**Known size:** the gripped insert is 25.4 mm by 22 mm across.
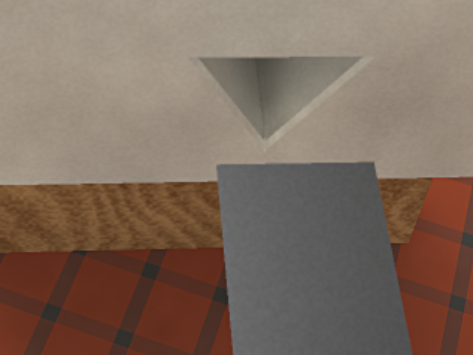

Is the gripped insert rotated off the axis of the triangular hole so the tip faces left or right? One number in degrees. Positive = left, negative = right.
0.0
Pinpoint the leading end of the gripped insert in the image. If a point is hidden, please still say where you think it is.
x=289, y=188
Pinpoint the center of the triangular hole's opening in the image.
x=276, y=90
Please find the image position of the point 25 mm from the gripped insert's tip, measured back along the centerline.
x=310, y=334
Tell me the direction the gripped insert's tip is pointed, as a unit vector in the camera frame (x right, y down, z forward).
[-0.07, -0.70, 0.71]
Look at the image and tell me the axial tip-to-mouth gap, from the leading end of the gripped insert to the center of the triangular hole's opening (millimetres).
19.8 mm
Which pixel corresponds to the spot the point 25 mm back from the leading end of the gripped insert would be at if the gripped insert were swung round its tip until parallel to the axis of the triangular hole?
x=310, y=334
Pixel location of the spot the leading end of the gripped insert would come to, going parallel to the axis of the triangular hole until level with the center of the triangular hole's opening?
x=276, y=90
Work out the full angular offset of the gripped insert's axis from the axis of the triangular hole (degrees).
0.0°
